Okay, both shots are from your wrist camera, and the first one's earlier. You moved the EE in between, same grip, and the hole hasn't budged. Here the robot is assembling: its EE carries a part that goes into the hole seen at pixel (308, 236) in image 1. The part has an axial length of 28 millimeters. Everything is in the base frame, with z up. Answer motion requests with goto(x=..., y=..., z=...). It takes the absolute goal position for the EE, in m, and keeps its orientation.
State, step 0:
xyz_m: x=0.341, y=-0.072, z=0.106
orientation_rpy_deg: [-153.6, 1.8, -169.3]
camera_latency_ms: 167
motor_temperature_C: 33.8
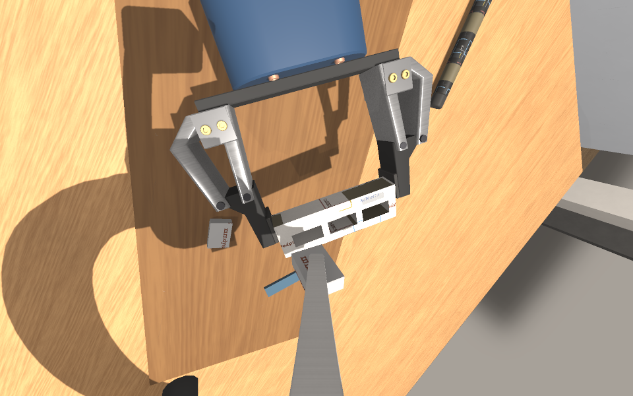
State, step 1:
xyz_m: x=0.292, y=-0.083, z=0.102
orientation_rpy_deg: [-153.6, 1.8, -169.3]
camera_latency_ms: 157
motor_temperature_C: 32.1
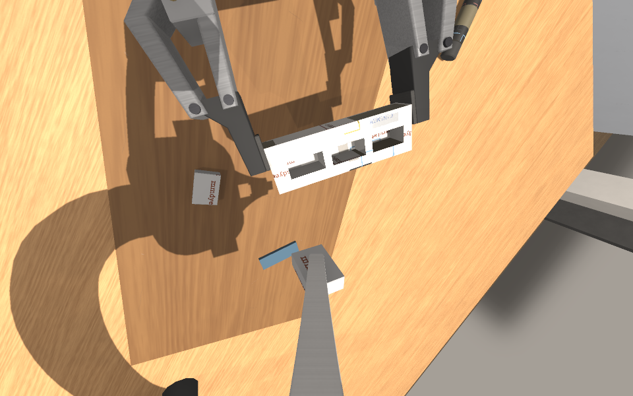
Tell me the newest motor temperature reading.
32.1 C
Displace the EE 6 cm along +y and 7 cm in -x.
goto(x=0.222, y=-0.023, z=0.102)
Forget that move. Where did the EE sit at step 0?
x=0.341, y=-0.072, z=0.106
